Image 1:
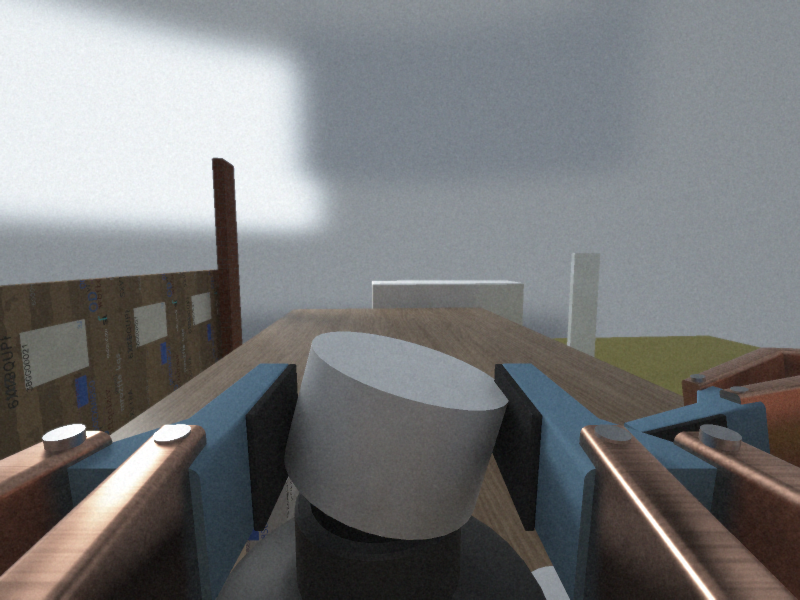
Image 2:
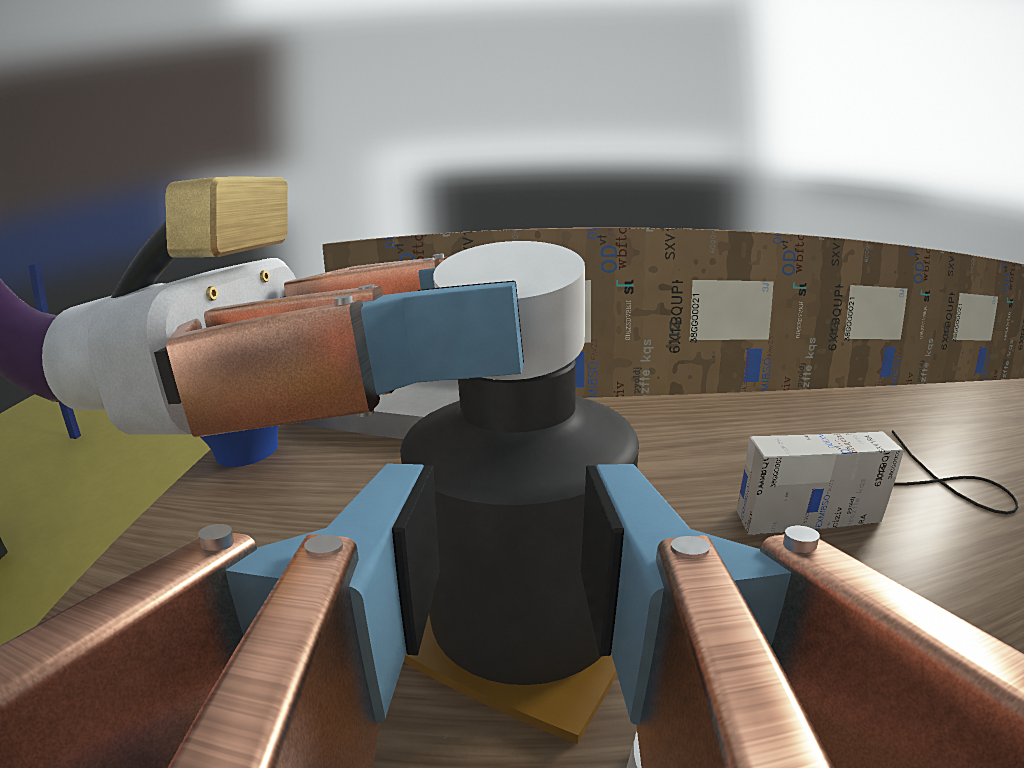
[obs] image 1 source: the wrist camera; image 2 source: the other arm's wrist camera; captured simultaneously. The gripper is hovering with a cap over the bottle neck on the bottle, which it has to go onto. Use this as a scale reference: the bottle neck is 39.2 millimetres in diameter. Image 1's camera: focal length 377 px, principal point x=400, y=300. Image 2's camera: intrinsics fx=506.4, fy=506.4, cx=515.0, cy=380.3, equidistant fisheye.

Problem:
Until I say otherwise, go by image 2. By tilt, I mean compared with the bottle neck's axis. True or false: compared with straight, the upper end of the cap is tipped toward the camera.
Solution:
True
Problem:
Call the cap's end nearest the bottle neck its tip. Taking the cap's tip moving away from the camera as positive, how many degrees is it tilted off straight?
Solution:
15°
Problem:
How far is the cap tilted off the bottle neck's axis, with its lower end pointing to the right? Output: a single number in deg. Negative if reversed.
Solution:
+2
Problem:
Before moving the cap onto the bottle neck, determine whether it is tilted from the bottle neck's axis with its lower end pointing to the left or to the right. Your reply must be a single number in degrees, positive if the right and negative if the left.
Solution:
+2
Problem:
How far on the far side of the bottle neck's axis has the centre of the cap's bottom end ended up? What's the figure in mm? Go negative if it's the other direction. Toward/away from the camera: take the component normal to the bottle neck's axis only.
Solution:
-1
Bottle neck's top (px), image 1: x=379, y=493
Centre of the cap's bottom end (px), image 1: x=381, y=466
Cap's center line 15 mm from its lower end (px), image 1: x=397, y=407
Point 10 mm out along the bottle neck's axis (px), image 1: x=378, y=453
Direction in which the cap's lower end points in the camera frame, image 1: [-0.26, 0.96, 0.11]
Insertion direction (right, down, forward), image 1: [0.00, 0.99, 0.11]
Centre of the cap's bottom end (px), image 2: x=514, y=340
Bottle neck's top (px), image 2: x=516, y=360
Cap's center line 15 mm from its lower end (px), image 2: x=511, y=298
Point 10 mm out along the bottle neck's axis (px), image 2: x=514, y=330
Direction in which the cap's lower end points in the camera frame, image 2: [0.06, 0.82, 0.58]
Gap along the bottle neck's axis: 7 mm
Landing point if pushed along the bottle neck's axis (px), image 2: x=515, y=360
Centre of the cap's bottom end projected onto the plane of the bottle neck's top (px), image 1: x=381, y=493
